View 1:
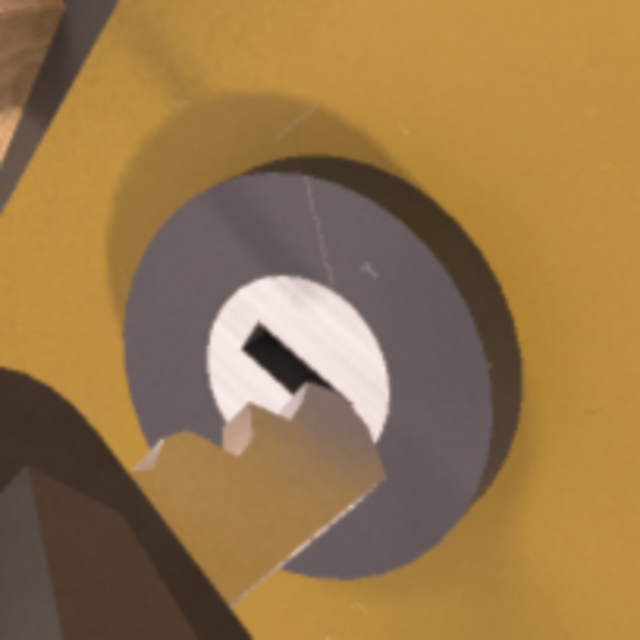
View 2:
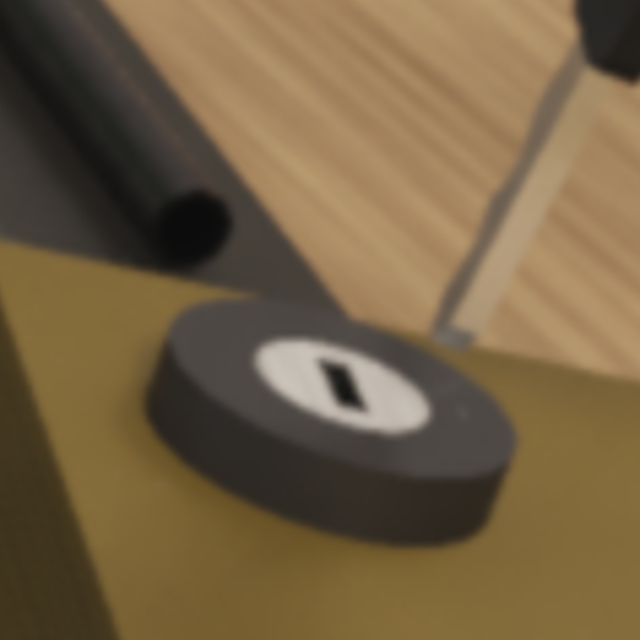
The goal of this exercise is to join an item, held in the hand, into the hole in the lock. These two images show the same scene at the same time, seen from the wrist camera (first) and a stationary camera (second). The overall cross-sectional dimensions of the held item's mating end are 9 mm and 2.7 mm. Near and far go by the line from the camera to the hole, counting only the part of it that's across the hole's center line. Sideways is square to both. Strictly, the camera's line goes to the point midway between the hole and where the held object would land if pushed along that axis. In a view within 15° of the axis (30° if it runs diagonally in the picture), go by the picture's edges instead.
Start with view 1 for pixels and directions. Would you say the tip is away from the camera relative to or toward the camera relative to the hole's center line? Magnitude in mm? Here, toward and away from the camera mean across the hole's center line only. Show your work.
View 1: tip at (342, 423), hole at (295, 375)
View 2: tip at (445, 340), hole at (342, 386)
Let g be the gap along the axis, d the offset away from view 1's camera, and s the offset downward in view 1
s ≈ 4.5 mm
In view 1 it looks -0.8 mm out along the axis: 0.53 g + 0.84 d - 0.03 s = -0.8
In view 2 it looks 6.5 mm out along the axis: 0.93 g - 0.03 d - 0.38 s = 6.5
Solving: g = 8.6 mm, d = -6.2 mm
So: Toward, 6.2 mm

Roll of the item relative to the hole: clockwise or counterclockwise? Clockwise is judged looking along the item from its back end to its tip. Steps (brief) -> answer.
Across its tip, its midline runs from (329, 407) to (355, 439)
Matched to the hole, that would run from (327, 409) to (357, 436)
So it's rolled about 10° clockwise
So: Clockwise

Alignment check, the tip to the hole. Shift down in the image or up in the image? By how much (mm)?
Up, 4.5 mm

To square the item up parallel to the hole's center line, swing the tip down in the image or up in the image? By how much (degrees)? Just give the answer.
Up, 3 degrees

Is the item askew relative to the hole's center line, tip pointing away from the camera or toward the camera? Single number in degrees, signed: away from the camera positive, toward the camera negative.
7
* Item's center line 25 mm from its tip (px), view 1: (178, 533)
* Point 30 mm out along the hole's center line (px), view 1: (72, 537)
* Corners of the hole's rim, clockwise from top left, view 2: (314, 357), (347, 364), (370, 414), (336, 407)
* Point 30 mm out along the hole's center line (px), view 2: (458, 69)
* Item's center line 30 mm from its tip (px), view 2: (609, 29)
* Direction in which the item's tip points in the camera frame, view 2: [-0.37, 0.86, 0.36]
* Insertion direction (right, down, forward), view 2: [-0.25, 0.89, 0.39]
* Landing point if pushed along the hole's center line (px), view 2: (411, 430)
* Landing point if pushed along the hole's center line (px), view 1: (391, 382)
